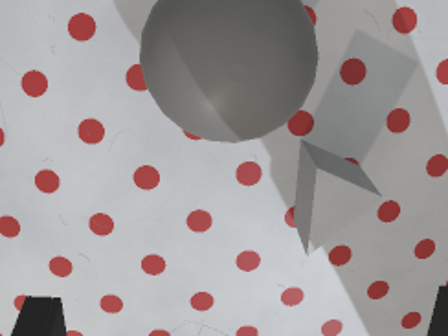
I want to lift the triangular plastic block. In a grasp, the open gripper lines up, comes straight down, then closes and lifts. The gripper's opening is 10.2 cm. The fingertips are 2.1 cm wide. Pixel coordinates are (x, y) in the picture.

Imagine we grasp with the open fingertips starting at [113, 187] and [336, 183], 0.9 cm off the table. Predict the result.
A finger hits the triangular plastic block on the way in.
